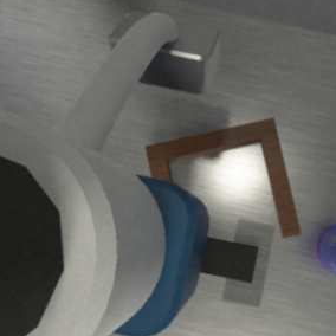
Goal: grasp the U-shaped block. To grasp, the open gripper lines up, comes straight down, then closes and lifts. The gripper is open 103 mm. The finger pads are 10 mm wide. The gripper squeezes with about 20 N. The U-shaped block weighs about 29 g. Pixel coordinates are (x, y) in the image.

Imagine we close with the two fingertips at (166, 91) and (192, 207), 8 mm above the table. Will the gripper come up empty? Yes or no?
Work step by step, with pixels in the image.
Way in: clear.
The fingers overlap it by 4 mm from their tips.
Width at the pads: 14 mm
Once gripped, the pads press on it head-on.
Weight: about 29 g
Center of mass: (219, 176), 42 mm horizontally from the middle of where it's gripped
The pads can hold that.
Answer: No
